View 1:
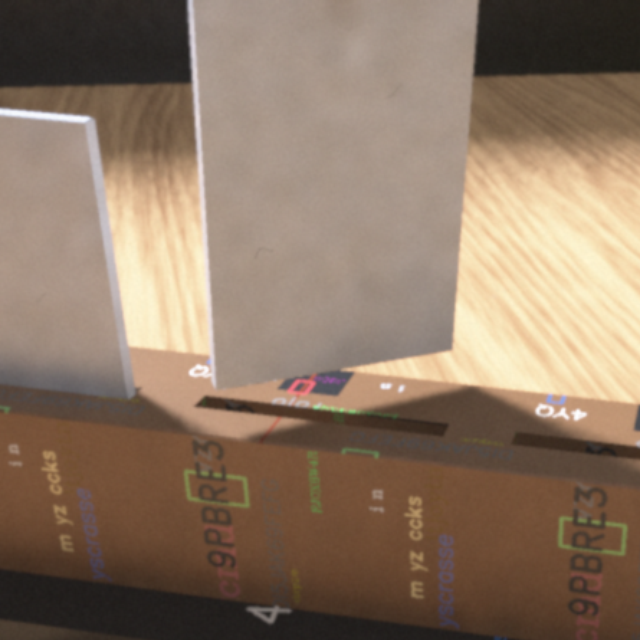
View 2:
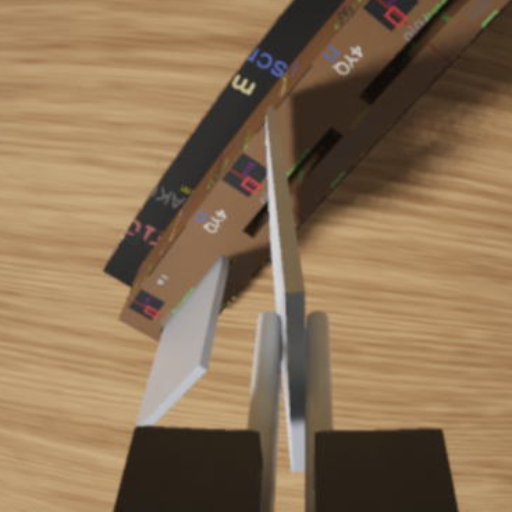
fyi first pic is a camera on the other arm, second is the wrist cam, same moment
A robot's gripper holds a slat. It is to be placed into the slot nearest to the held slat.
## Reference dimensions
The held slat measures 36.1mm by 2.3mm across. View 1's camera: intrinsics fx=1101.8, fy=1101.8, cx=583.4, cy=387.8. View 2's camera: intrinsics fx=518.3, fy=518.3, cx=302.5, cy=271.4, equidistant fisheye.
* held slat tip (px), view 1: (338, 366)
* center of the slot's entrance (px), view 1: (321, 415)
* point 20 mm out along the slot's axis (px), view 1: (313, 288)
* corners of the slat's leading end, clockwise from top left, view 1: (211, 383), (446, 344), (452, 351), (216, 391)
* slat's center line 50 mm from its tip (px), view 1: (341, 25)
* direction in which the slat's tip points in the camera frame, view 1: [-0.12, 0.84, 0.52]
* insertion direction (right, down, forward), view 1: [-0.05, 0.89, 0.46]
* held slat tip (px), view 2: (273, 180)
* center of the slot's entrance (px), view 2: (289, 185)
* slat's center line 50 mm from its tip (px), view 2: (287, 314)
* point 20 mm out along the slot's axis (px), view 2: (287, 226)
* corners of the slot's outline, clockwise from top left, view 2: (331, 126), (343, 135), (253, 238), (241, 231)
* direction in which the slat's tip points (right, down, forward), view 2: [-0.09, -0.57, 0.81]
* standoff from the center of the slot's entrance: 5.4 mm
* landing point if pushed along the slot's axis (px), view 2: (274, 170)
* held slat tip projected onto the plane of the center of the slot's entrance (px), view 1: (339, 398)
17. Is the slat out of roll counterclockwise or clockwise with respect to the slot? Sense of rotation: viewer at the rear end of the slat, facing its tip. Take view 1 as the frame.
counterclockwise
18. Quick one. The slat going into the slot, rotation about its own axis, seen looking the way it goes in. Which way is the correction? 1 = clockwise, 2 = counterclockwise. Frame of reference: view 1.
1
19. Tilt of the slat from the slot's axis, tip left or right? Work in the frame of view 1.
left
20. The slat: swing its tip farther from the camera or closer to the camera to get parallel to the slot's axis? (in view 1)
closer
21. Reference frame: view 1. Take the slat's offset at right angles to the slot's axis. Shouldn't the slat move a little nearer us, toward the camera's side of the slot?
Yes
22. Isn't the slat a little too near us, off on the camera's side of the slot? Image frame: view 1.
No
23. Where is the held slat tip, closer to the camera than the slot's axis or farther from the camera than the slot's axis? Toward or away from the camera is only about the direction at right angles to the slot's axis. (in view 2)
closer
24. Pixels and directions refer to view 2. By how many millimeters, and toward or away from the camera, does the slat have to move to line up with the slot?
3.7 mm away from the camera.
